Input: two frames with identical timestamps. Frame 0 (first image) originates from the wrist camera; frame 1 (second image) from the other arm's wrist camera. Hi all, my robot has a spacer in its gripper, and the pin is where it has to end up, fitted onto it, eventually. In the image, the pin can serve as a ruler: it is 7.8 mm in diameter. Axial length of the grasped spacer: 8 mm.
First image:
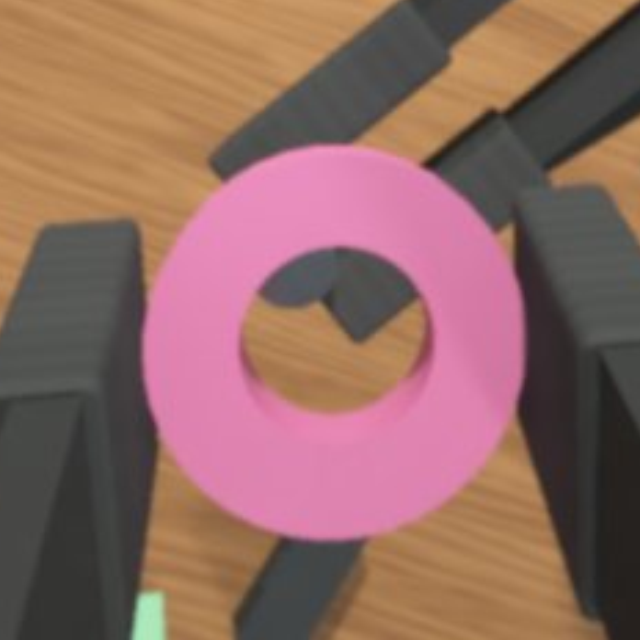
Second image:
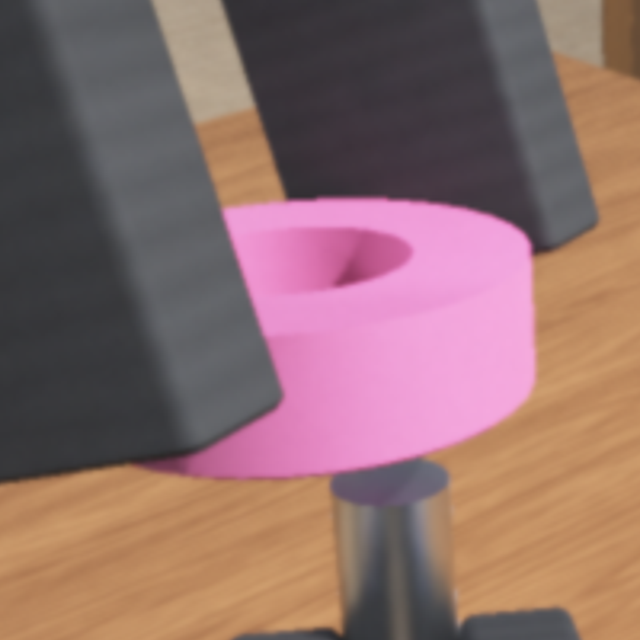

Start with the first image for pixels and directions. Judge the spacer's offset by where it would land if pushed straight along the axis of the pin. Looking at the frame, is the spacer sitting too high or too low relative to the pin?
Too low

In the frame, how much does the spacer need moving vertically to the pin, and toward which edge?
4 mm, toward the top edge

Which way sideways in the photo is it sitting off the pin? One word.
right

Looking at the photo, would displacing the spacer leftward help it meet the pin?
Yes

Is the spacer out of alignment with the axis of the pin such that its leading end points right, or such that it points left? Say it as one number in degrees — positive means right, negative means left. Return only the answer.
0

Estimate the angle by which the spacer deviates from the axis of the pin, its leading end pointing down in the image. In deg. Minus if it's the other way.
0
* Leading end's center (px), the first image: (334, 322)
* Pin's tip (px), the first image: (292, 264)
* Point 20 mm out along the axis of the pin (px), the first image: (292, 308)
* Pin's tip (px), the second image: (389, 480)
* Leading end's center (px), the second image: (302, 386)
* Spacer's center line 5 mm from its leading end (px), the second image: (295, 310)
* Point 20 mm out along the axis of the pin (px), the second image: (368, 176)
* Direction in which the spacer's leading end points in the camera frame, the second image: [0.05, 0.94, 0.33]
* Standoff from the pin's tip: 7 mm
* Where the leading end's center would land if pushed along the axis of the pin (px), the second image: (311, 489)
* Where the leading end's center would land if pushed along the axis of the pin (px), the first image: (331, 306)

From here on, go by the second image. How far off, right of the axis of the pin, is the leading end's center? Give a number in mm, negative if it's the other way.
-5
